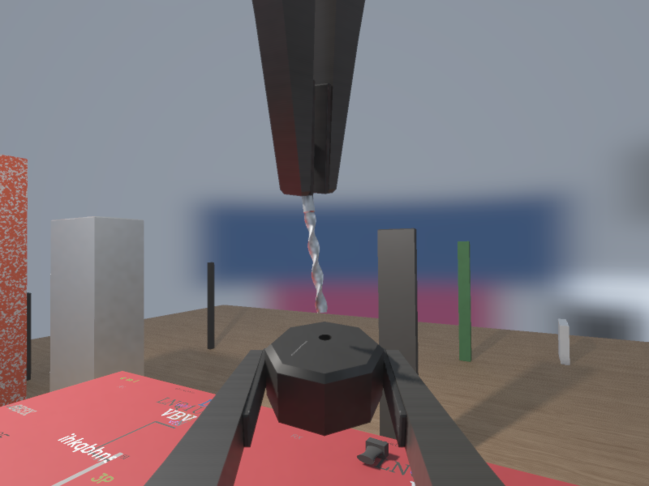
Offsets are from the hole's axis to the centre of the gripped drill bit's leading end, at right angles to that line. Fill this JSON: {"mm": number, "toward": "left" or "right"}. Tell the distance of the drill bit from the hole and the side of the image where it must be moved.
{"mm": 1, "toward": "right"}
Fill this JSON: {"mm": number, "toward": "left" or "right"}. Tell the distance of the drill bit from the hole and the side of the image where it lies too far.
{"mm": 1, "toward": "left"}
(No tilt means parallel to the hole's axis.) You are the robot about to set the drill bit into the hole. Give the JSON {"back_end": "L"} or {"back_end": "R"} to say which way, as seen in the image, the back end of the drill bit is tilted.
{"back_end": "L"}
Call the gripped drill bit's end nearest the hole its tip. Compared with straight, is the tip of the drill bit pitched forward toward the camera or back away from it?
The tip is pitched forward toward the camera.
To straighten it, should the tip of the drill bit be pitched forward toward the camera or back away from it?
The tip should be pitched back away from the camera.
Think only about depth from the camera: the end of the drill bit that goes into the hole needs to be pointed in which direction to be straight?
Away from the camera
